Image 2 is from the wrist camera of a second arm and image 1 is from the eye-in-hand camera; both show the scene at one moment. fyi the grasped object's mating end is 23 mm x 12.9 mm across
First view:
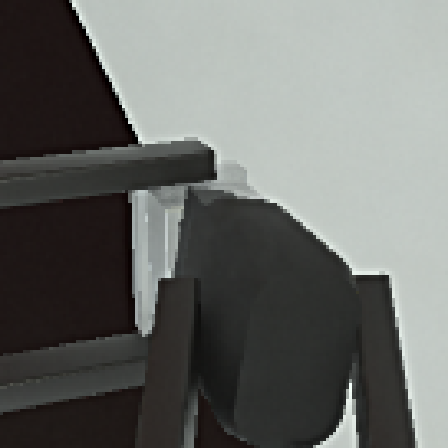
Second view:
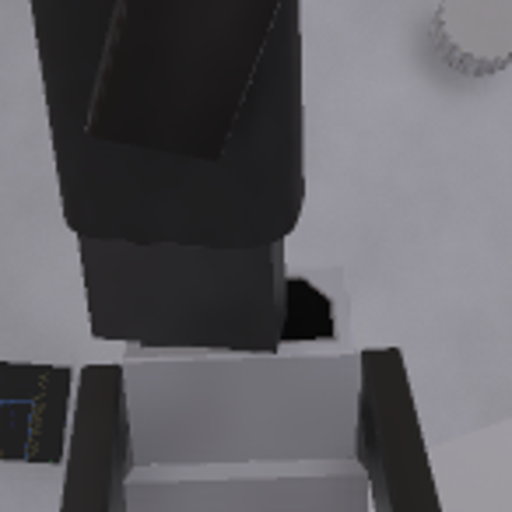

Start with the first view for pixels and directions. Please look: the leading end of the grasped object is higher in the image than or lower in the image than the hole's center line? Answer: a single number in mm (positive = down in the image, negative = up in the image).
-6
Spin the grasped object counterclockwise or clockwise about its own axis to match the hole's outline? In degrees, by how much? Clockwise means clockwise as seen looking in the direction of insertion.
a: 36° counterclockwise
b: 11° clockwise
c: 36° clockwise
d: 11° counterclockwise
d
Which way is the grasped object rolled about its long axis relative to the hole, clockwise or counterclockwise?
Clockwise
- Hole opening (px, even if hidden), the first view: (218, 282)
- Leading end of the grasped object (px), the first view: (212, 253)
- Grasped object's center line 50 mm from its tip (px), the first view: (293, 355)
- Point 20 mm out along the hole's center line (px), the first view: (248, 319)
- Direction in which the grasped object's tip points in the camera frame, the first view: [-0.31, -0.15, 0.94]
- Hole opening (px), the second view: (239, 310)
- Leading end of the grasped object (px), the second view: (195, 314)
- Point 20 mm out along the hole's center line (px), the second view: (232, 174)
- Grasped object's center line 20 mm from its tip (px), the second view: (183, 179)
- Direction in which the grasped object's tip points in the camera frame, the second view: [0.03, 0.85, 0.53]
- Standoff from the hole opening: 0 mm
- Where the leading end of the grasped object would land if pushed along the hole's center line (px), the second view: (195, 316)
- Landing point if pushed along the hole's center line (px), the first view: (212, 252)
